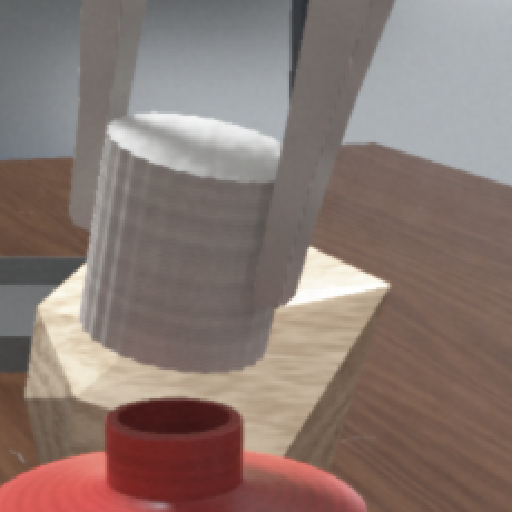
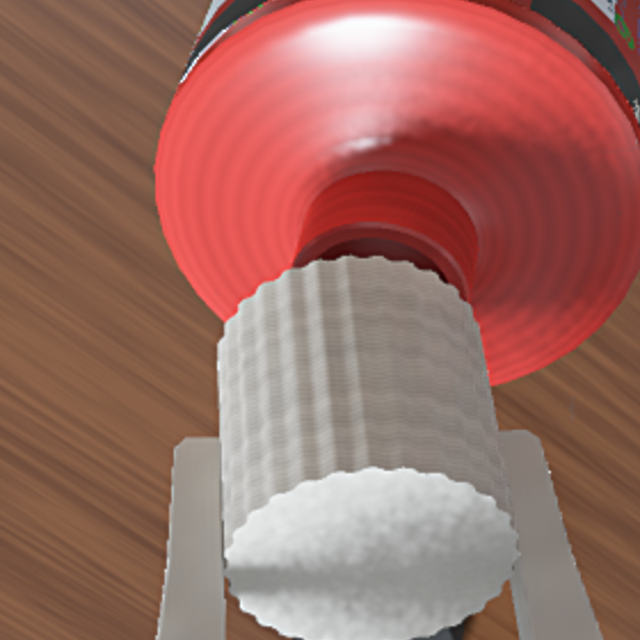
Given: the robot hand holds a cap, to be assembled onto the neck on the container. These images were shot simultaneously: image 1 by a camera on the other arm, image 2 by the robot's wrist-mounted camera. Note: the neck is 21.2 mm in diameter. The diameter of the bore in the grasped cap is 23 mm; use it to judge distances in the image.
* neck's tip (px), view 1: (173, 416)
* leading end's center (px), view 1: (173, 331)
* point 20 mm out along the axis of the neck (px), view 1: (172, 286)
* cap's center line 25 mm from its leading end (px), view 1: (202, 170)
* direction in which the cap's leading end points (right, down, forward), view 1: [-0.19, 0.84, 0.51]
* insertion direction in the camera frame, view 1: [-0.01, 0.92, 0.39]
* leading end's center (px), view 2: (348, 355)
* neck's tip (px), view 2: (377, 297)
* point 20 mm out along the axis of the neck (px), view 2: (350, 420)
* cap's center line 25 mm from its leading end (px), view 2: (367, 535)
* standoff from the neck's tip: 12.5 mm
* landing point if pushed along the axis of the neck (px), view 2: (365, 281)
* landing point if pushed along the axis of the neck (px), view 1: (174, 411)
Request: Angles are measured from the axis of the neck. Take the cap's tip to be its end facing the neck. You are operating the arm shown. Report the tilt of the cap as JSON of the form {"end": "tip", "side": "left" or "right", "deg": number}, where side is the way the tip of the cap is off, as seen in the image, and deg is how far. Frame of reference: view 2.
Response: {"end": "tip", "side": "left", "deg": 13}
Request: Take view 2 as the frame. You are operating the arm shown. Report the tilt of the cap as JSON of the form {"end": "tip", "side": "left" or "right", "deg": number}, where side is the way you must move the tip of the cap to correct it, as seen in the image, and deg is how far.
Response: {"end": "tip", "side": "right", "deg": 13}
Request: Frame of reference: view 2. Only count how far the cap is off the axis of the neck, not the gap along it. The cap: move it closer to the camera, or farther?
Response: Farther
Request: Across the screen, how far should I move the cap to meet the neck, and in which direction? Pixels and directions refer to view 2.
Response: 1.7 mm to the right
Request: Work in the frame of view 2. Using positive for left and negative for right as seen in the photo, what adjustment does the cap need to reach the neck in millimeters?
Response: -1.7 mm
